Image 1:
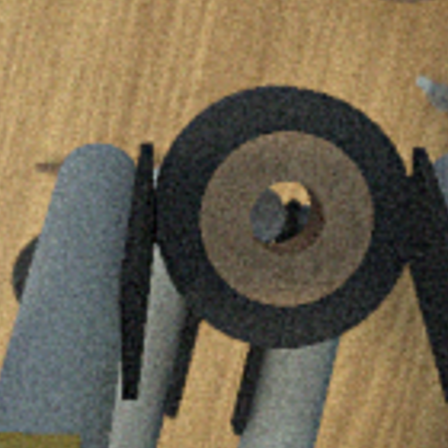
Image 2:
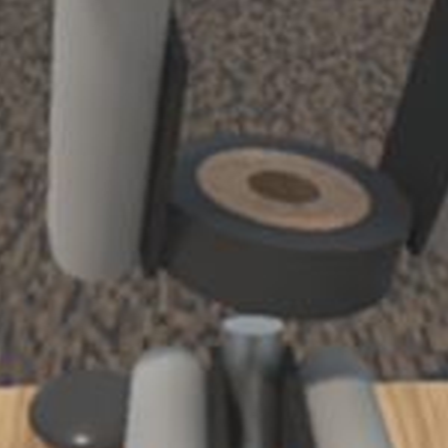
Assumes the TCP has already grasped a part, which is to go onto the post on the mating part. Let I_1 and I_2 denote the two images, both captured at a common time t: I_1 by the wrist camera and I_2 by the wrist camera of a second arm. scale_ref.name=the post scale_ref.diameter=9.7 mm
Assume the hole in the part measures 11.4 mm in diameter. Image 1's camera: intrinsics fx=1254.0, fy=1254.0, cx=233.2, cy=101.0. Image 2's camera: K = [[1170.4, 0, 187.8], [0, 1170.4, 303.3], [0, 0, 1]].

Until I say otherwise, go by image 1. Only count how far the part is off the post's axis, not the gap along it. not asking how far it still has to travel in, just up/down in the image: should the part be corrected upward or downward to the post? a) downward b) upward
b
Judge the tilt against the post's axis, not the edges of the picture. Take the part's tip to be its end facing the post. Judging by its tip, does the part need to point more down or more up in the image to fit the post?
down
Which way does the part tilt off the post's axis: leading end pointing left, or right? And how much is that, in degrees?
Left, 5°
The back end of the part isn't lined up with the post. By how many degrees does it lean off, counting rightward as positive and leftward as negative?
+5°
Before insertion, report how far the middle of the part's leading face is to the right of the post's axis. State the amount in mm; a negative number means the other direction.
2.2
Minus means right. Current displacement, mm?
-2.2 mm
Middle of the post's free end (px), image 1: [257, 213]
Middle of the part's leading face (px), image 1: [275, 208]
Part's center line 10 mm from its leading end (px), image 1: [285, 217]
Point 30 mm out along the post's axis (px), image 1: [269, 183]
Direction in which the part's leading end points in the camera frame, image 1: [-0.12, -0.05, 0.99]
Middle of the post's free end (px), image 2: [253, 324]
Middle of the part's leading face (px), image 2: [269, 255]
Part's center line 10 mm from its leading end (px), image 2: [281, 198]
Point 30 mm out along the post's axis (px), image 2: [256, 138]
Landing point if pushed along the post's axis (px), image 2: [267, 325]
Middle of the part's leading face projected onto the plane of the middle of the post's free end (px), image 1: [270, 218]
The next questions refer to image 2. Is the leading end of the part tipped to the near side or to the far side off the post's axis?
Far side
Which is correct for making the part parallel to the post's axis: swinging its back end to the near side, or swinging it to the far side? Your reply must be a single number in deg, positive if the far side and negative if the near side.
14
